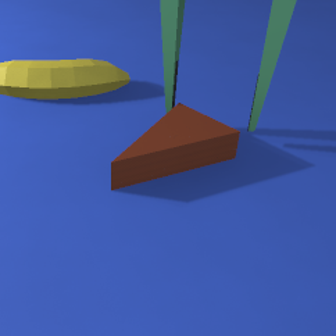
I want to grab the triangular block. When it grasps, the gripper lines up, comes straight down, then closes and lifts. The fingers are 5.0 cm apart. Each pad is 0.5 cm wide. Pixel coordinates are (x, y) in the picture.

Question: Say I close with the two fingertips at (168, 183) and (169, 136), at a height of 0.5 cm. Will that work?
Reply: No.
